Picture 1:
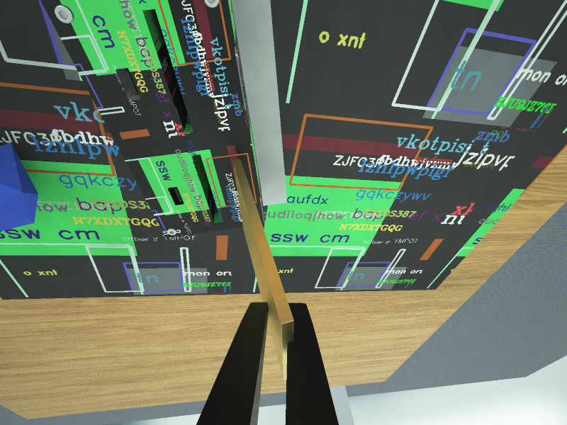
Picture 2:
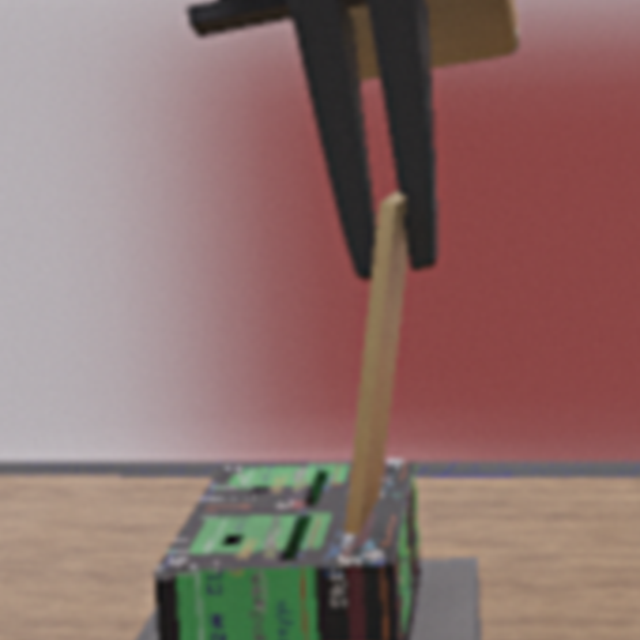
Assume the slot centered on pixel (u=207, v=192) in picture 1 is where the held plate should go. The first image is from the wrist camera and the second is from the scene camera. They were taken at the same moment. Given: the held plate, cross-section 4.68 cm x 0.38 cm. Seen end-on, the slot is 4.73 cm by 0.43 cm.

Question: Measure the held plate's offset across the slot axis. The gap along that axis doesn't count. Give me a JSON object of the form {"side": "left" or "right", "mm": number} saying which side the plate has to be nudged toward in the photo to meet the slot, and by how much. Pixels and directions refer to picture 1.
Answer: {"side": "left", "mm": 17.7}
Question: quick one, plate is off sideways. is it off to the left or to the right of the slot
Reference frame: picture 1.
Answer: to the right
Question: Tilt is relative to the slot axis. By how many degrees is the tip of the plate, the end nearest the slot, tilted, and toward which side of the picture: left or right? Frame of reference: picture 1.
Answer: 8.9° to the left
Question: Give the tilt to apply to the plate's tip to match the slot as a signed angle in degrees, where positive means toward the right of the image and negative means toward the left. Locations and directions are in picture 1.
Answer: +8.9°
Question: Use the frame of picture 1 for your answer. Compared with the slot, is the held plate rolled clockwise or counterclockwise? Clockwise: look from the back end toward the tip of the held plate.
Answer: Clockwise
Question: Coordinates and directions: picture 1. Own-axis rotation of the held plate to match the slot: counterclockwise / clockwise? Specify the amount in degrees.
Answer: 3.3 deg counterclockwise
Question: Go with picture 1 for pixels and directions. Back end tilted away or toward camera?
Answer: toward
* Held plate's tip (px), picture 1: (241, 196)
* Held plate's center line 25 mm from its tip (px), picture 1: (251, 230)
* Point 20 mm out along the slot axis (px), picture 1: (205, 218)
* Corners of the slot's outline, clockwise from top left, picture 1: (191, 155), (200, 154), (221, 221), (214, 222)
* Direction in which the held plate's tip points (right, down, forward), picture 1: [-0.28, -0.66, 0.70]
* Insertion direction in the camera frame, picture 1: [-0.12, -0.69, 0.72]
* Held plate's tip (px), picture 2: (363, 514)
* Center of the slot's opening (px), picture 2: (296, 537)
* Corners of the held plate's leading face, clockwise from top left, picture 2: (366, 494), (380, 495), (358, 536), (344, 534)
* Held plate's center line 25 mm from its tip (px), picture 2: (373, 421)
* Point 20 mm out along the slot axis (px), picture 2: (292, 462)
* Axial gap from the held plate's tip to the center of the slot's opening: 5.8 mm
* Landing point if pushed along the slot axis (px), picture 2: (364, 536)
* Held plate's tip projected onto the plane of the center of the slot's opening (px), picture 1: (241, 189)
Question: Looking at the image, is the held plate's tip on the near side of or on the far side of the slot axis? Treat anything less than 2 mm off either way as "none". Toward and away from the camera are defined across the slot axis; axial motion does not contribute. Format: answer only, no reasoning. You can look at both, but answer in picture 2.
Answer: Near side
